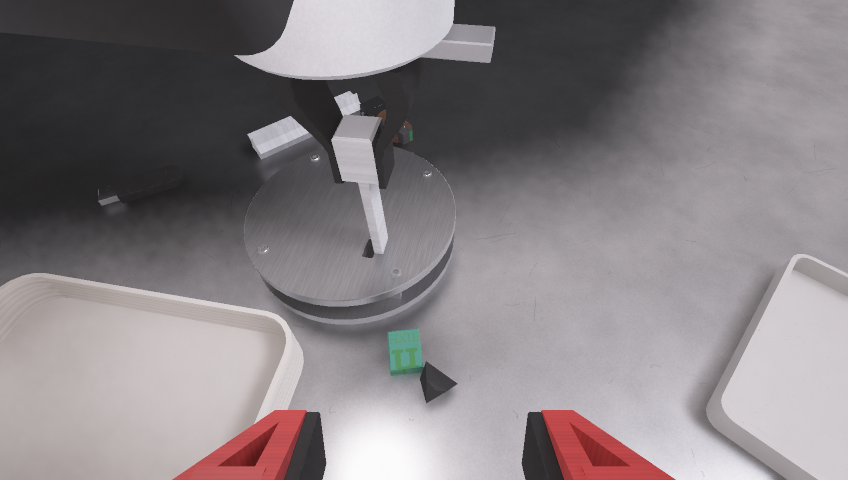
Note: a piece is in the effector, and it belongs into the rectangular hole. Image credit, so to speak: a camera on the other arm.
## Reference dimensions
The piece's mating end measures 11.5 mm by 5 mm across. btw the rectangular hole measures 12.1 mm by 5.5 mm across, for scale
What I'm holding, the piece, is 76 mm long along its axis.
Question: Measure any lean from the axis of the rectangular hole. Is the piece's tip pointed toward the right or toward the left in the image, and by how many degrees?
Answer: Toward the right, 2°

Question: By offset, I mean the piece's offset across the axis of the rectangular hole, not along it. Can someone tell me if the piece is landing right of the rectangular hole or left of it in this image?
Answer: It's landing right of it.

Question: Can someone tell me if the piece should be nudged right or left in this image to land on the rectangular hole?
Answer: It should be nudged left.
